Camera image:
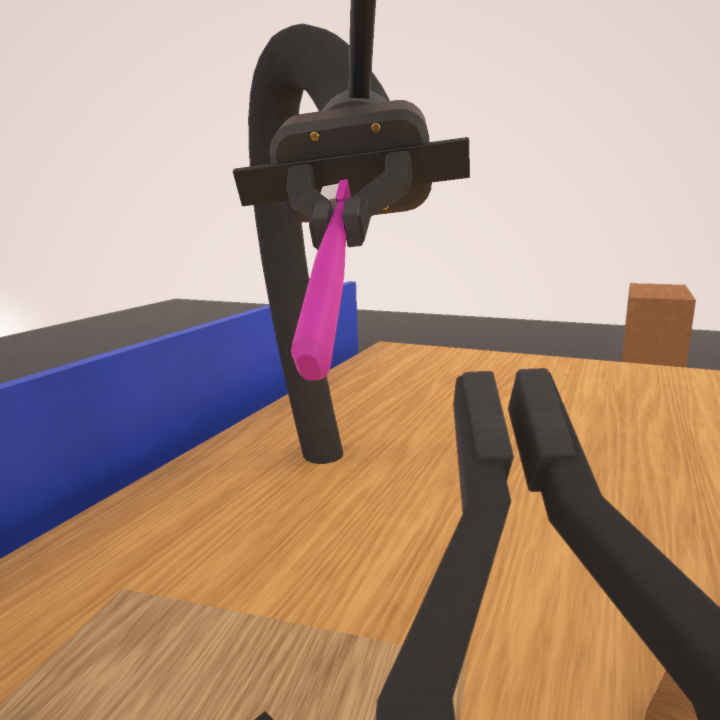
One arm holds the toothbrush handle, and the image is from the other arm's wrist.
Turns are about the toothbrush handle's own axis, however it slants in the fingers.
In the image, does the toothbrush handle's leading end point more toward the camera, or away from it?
toward
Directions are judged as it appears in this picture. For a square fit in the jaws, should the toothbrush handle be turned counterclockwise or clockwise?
clockwise
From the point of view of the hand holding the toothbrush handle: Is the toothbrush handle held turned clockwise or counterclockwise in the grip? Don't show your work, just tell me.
clockwise
